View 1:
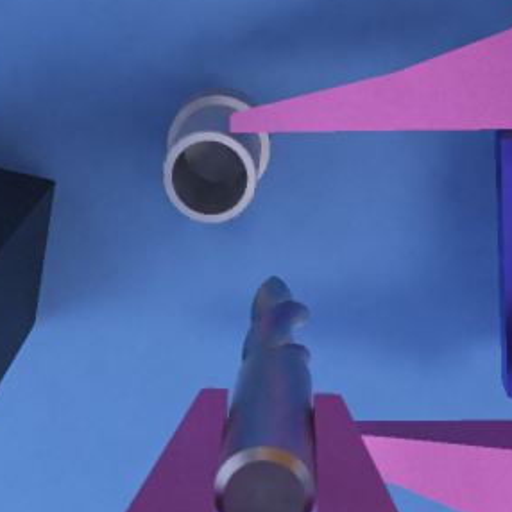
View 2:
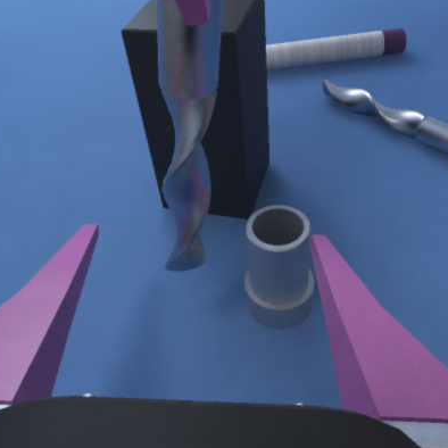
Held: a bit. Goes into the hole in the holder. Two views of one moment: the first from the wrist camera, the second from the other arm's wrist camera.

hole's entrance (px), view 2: (277,226)
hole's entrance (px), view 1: (209,178)
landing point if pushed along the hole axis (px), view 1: (281,300)

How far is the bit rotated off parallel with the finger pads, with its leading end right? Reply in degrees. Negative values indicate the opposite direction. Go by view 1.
1
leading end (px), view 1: (281,302)
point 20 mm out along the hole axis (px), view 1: (201,205)

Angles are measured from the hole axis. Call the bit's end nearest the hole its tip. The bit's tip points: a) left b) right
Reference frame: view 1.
b

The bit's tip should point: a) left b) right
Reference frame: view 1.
a

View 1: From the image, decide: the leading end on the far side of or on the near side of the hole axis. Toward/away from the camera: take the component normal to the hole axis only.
far side

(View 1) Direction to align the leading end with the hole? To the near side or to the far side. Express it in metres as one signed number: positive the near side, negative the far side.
0.0253
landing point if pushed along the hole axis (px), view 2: (185,265)

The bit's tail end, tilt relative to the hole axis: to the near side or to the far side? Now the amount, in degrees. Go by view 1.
near side, 9°

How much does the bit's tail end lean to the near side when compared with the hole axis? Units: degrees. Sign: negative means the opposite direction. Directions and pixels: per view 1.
9
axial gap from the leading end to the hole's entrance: 0.0011 m
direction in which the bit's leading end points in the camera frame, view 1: [0.02, -0.27, 0.96]
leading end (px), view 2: (185,263)

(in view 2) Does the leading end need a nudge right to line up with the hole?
yes

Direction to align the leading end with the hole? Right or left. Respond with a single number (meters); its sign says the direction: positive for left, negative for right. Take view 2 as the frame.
-0.0294

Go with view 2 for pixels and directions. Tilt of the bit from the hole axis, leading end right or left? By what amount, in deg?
left, 9°

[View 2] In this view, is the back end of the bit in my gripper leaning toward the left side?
No
